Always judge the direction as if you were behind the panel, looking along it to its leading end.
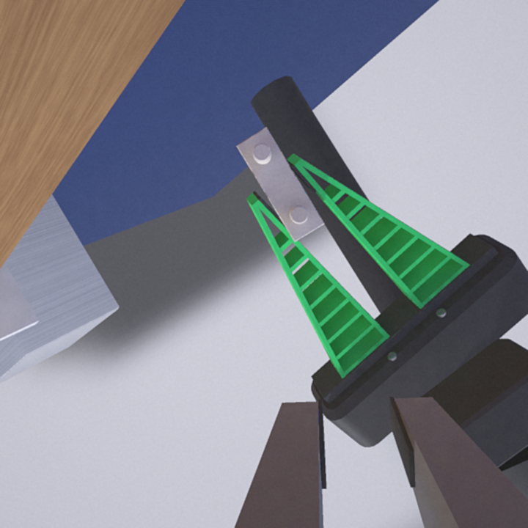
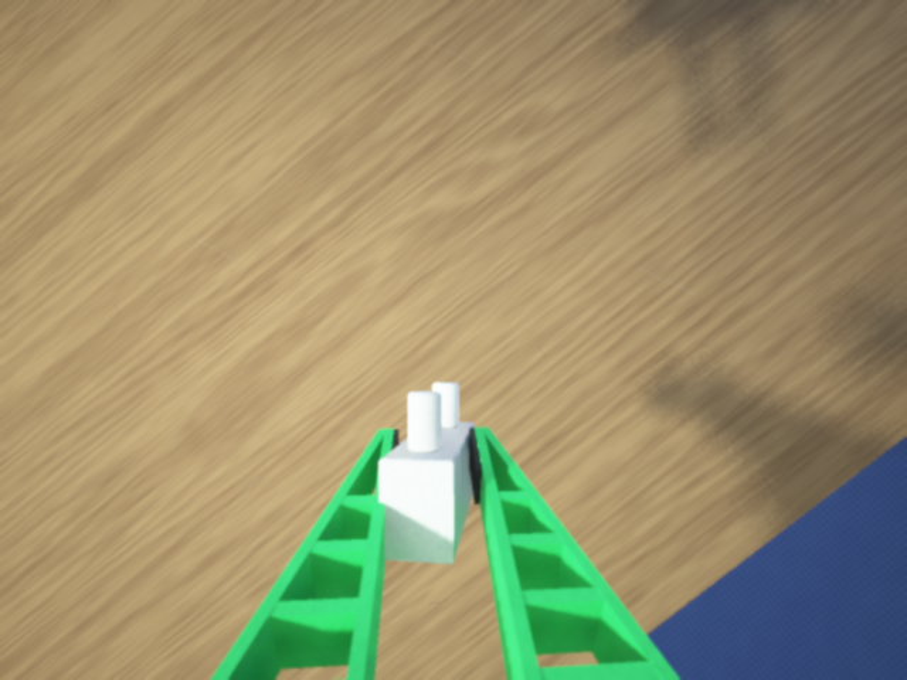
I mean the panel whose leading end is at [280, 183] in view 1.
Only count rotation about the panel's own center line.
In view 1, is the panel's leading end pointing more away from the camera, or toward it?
Toward
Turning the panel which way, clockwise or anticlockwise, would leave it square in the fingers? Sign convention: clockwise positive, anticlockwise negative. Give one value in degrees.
12.0
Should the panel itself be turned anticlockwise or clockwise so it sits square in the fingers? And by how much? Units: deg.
12.0 deg clockwise
